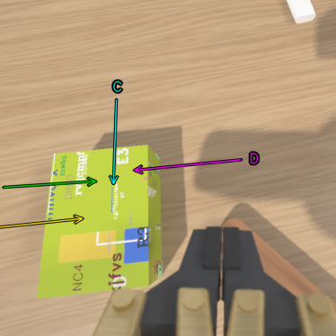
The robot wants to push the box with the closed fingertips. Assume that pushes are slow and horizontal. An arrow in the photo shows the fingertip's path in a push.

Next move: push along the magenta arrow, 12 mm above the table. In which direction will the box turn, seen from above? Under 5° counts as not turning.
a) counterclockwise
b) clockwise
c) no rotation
a
